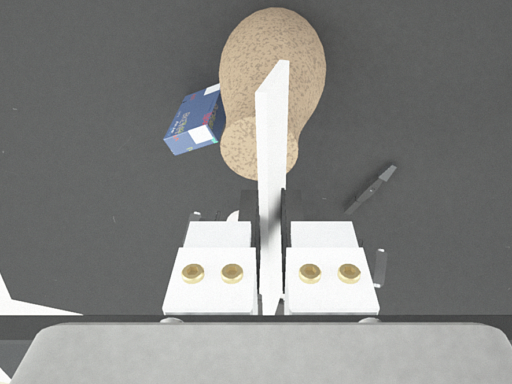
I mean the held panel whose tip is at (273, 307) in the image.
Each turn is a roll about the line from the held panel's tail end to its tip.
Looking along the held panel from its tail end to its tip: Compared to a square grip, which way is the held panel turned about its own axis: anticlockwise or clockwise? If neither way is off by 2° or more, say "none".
Clockwise
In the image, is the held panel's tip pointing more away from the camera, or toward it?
Away
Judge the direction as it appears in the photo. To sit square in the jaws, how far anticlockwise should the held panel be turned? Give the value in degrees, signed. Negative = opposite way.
16.1
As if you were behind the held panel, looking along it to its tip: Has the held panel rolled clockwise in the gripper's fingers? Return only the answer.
Yes
